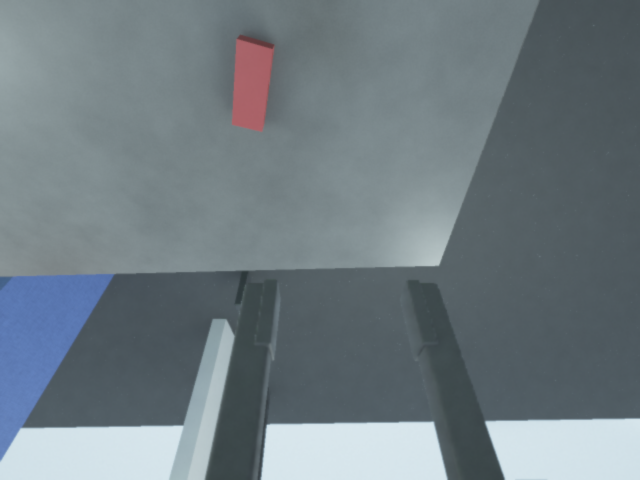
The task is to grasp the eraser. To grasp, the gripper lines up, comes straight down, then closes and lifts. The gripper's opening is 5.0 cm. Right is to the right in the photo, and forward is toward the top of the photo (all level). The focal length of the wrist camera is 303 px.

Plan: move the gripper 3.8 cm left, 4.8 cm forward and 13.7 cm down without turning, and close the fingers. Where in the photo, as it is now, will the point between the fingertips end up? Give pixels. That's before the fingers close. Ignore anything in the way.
(270, 59)

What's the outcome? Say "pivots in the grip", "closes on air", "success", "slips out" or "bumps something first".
success

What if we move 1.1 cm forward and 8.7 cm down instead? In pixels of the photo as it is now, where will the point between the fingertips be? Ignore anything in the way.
(333, 155)

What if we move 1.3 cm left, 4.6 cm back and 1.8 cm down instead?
(311, 312)

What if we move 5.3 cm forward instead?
(350, 178)

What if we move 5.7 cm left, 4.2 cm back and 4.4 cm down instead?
(239, 270)
